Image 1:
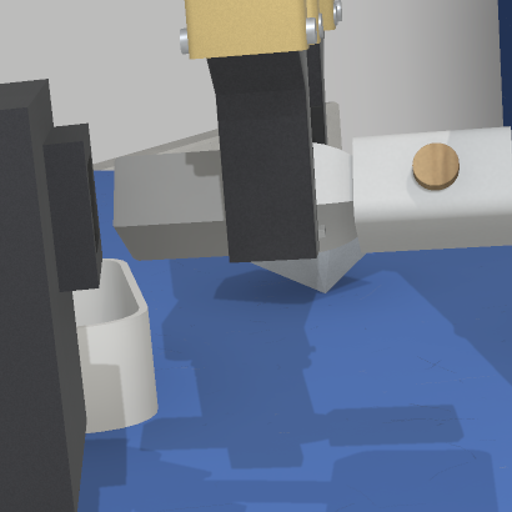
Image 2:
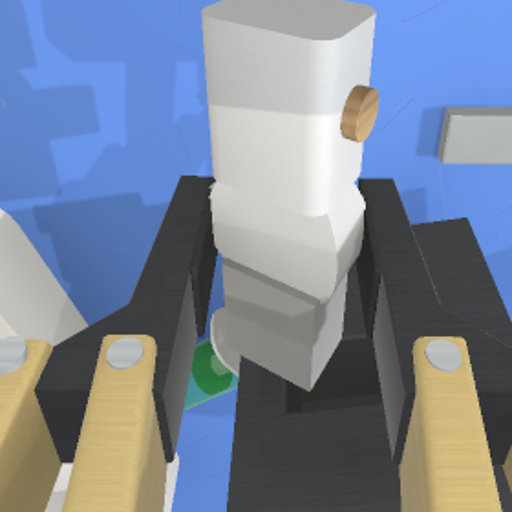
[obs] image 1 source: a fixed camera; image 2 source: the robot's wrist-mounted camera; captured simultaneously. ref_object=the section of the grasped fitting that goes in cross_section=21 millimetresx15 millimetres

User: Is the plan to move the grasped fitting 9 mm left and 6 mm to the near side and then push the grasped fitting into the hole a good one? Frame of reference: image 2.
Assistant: No. That move goes the wrong way. Tilt the grasped fitting's rear end 10.6° left, pivoting on its tip. Twist it 30.1° counterclockwise, as seen from its rear end. Shift the grasped fitting 9 mm right and 6 mm to the near side. Then guide it straight in.
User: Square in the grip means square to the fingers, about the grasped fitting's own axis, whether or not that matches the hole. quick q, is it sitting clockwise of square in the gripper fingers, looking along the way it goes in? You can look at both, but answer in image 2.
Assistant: yes
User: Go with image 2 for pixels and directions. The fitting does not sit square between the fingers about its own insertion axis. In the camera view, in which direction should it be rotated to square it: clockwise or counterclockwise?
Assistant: Counterclockwise
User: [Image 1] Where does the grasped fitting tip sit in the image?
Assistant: (124, 210)
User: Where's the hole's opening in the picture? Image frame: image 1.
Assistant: (93, 202)
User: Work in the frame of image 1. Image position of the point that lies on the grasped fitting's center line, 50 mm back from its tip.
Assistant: (368, 195)
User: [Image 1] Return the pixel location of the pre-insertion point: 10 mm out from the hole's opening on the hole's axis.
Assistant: (143, 197)
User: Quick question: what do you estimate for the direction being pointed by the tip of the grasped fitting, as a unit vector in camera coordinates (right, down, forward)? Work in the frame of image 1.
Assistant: [-0.98, 0.04, 0.22]
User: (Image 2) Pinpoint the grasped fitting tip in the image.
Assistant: (285, 345)
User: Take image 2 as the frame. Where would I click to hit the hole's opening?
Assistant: (334, 371)
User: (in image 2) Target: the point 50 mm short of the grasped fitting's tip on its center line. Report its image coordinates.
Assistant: (287, 162)
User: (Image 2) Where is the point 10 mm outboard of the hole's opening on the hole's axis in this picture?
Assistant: (328, 342)
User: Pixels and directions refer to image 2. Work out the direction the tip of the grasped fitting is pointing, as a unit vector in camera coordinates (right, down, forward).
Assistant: [-0.02, 0.86, 0.51]
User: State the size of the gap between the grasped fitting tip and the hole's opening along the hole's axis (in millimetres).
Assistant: 6 mm
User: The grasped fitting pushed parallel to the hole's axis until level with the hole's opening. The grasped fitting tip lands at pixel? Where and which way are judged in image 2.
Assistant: (289, 361)
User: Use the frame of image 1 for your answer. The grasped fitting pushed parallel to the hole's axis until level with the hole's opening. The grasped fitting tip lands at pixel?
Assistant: (96, 213)
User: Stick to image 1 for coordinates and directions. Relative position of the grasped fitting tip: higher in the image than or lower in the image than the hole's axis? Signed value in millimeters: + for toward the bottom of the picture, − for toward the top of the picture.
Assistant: 2
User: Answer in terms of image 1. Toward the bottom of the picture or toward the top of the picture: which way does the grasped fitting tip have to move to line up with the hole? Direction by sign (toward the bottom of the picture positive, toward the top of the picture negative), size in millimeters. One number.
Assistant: -2
